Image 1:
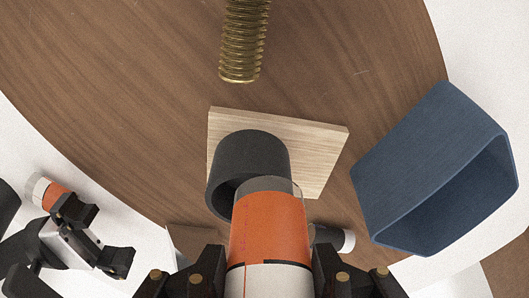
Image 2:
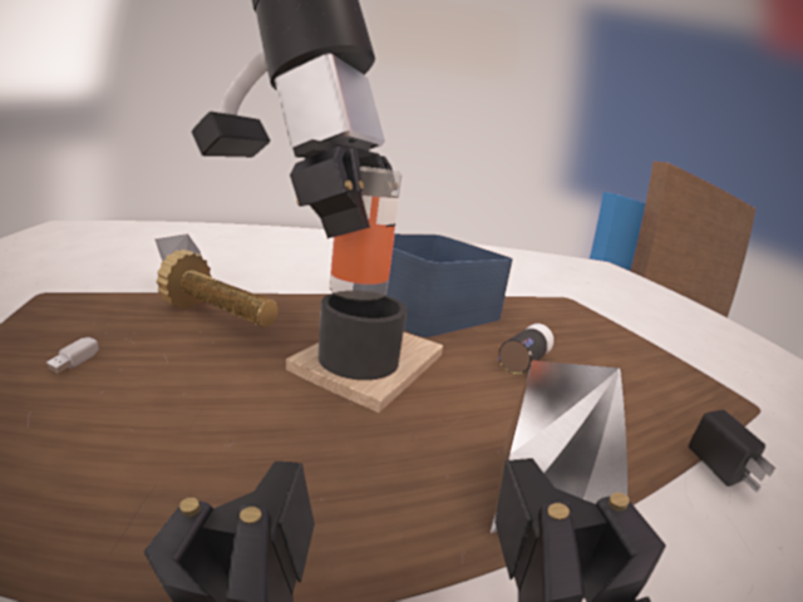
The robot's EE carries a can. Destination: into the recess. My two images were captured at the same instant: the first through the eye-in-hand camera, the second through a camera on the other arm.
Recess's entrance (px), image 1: (249, 203)
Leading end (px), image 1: (268, 196)
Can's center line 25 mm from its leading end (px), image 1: (269, 236)
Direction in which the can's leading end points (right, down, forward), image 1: [0.00, -0.62, 0.79]
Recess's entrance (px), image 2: (364, 304)
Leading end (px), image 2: (357, 292)
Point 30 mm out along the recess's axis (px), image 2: (369, 255)
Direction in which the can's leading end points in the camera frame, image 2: [-0.13, 0.94, 0.33]
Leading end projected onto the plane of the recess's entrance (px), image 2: (357, 295)
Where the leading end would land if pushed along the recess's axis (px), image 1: (268, 193)
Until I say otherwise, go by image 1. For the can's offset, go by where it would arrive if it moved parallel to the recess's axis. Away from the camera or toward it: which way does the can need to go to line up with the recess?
away
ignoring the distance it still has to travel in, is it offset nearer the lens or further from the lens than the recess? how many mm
nearer the lens, 9.9 mm
